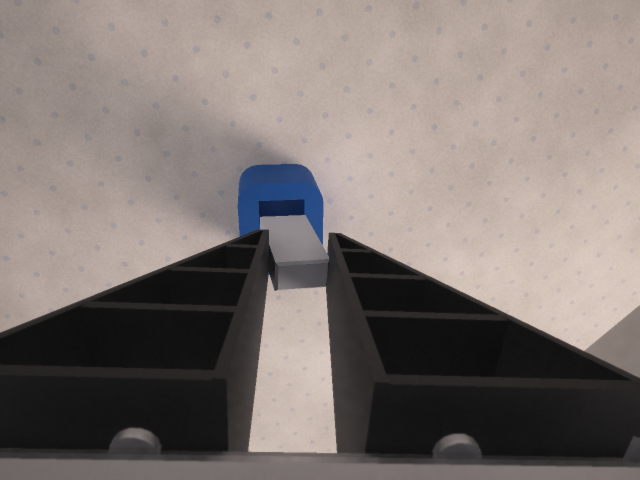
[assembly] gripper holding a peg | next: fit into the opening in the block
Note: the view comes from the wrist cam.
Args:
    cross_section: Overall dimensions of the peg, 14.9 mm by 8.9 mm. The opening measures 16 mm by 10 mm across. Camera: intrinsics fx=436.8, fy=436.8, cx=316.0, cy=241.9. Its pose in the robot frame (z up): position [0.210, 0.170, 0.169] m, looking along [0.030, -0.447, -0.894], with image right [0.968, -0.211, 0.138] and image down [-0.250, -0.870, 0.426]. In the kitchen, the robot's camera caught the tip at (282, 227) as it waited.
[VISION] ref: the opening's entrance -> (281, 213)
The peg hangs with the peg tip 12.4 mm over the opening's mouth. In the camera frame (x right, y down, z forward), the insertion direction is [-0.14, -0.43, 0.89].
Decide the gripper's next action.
Tilt the peg's back end 6° left and 3° to the near side, pivoting on its tip. Turn it 3° counterclockwise, as seen from its back end. Move the peg 1 mm right. Then slide it straight in.

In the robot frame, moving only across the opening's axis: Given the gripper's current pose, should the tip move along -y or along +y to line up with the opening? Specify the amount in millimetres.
0 mm

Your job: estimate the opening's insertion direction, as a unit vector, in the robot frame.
[0.00, 0.00, -1.00]

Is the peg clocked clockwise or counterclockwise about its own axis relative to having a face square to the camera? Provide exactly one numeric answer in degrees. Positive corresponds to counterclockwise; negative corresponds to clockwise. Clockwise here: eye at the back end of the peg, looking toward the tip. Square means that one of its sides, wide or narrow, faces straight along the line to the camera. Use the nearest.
-23

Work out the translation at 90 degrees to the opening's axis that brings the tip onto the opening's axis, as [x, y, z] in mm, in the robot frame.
[0.7, -0.2, 0.0]
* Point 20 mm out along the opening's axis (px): (286, 236)
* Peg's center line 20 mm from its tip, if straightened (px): (286, 254)
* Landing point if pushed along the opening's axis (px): (279, 213)
